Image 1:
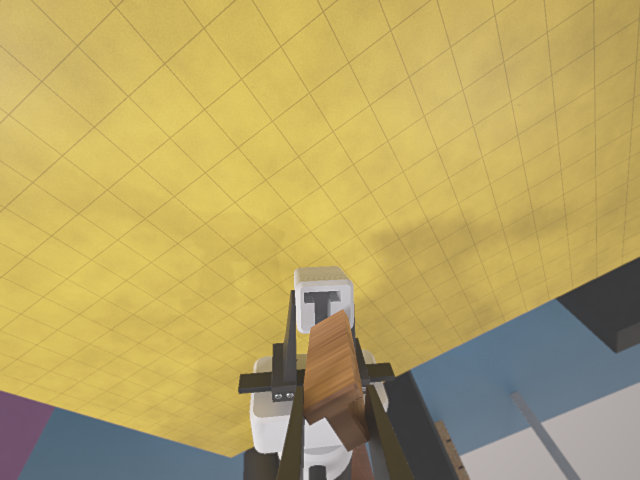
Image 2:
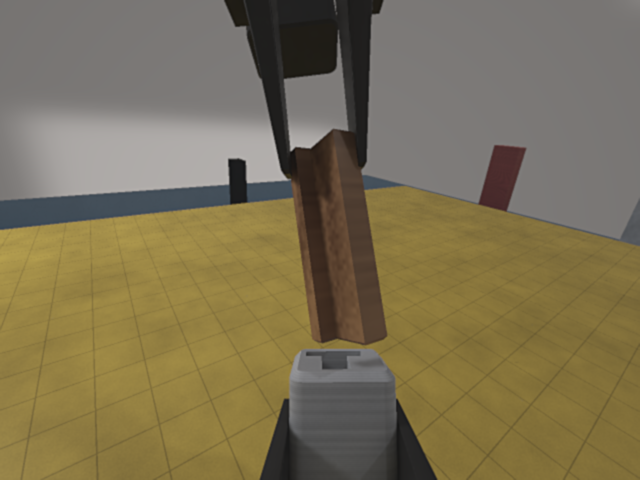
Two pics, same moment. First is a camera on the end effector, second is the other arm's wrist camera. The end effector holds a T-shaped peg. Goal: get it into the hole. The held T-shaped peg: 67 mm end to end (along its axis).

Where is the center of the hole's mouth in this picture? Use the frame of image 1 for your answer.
(322, 309)
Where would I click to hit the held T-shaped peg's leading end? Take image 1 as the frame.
(336, 332)
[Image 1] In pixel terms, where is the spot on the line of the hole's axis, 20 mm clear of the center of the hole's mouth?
(327, 323)
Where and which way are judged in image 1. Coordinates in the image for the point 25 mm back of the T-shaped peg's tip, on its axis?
(338, 356)
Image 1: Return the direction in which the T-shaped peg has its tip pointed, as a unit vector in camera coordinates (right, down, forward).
[0.02, -0.13, 0.99]
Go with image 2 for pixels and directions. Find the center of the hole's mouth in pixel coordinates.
(335, 359)
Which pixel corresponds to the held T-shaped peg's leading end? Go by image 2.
(355, 338)
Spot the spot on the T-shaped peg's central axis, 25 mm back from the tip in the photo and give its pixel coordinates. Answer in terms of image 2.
(344, 262)
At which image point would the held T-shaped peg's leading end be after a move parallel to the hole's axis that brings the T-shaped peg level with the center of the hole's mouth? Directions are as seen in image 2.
(355, 368)
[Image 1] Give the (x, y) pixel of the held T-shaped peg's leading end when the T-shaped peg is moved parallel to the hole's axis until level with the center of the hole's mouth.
(333, 325)
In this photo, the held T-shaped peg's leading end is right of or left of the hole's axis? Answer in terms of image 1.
Right
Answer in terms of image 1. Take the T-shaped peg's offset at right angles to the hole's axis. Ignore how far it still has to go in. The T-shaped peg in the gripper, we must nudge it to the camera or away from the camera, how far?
To the camera, 11.8 mm.
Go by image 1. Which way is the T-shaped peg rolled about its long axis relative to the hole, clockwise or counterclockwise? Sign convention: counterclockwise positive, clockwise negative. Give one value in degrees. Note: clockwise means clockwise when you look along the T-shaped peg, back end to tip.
31
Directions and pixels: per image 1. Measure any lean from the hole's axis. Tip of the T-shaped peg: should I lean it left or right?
Left.
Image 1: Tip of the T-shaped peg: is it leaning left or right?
Right.
